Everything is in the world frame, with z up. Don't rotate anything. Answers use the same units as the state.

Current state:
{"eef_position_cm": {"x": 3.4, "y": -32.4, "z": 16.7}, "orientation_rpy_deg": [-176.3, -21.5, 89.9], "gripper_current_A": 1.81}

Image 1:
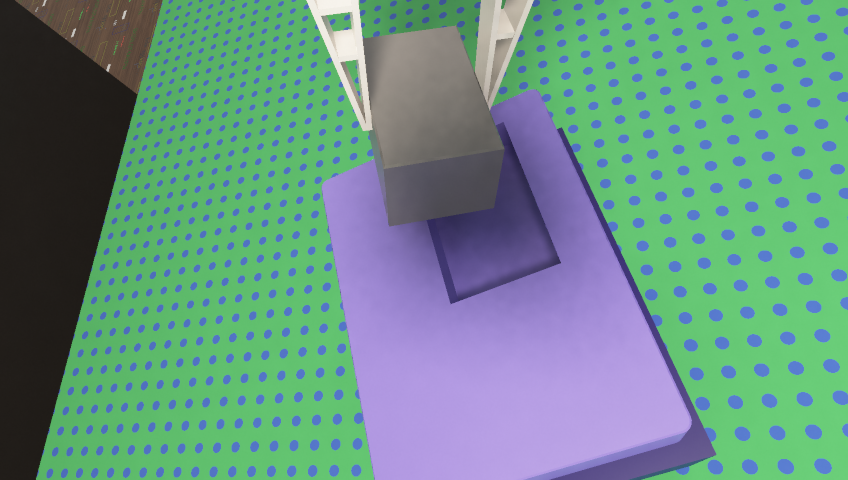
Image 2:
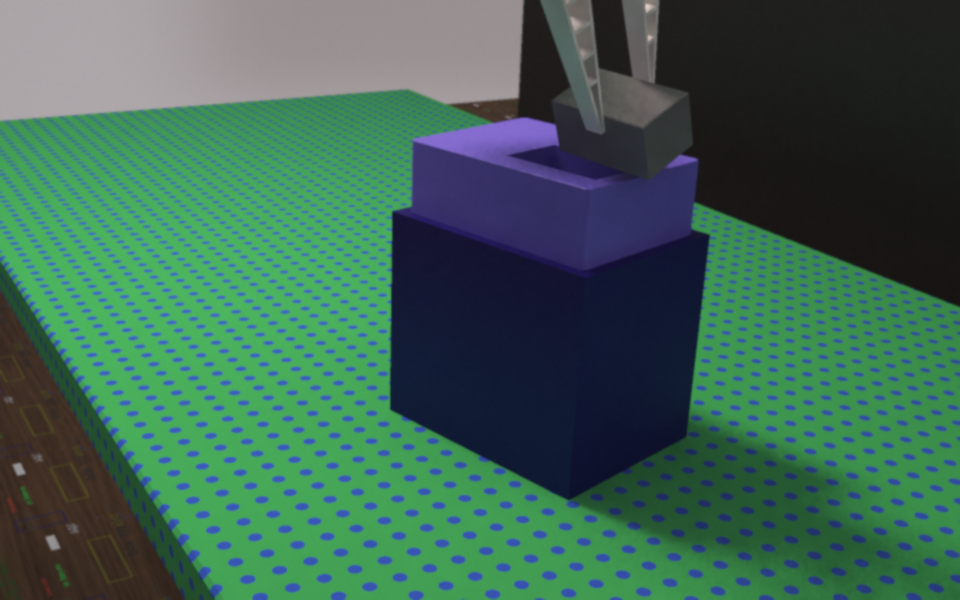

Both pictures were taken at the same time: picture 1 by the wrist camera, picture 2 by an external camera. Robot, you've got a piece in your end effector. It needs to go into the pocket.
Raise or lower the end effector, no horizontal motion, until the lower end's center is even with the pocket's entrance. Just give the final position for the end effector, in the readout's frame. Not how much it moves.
{"x": 3.4, "y": -32.4, "z": 15.8}
